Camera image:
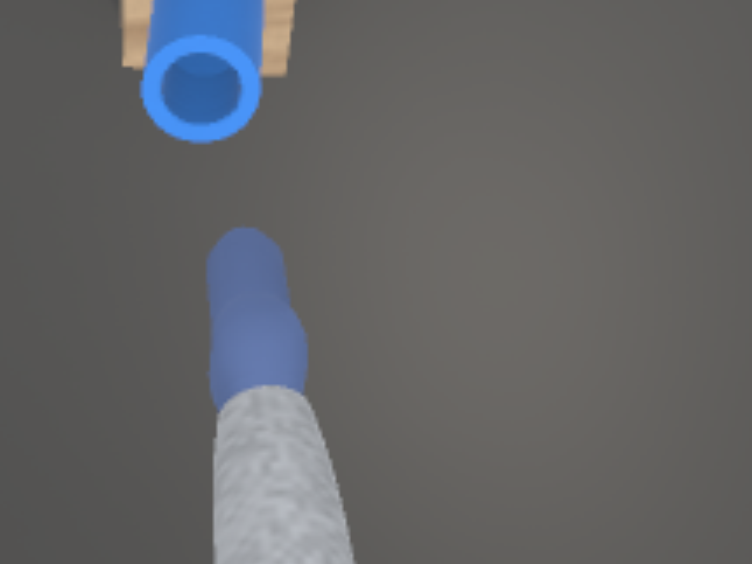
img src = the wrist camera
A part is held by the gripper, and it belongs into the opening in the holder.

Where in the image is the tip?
(242, 247)

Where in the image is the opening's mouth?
(200, 90)

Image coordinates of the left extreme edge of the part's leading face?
(216, 248)

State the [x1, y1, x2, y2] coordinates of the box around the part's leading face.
[216, 226, 267, 267]

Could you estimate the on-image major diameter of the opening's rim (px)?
80

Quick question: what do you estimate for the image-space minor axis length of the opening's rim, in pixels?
71

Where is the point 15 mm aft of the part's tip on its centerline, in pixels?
(262, 405)

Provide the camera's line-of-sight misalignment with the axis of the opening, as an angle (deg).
33

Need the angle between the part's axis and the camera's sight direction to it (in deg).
40

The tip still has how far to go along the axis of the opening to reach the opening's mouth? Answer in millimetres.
17 mm

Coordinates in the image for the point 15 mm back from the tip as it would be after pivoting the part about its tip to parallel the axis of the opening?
(233, 404)

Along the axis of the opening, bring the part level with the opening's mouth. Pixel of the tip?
(250, 102)

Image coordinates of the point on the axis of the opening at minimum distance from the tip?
(187, 235)

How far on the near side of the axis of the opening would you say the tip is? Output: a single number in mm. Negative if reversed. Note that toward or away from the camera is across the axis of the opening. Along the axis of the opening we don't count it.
-1

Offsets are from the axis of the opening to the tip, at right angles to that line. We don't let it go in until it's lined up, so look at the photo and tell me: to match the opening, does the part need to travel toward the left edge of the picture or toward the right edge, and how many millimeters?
Toward the left edge, 4 mm

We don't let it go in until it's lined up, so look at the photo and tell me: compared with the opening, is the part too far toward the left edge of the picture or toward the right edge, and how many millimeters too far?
Toward the right edge, 4 mm

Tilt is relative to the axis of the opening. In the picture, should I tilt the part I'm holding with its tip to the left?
No
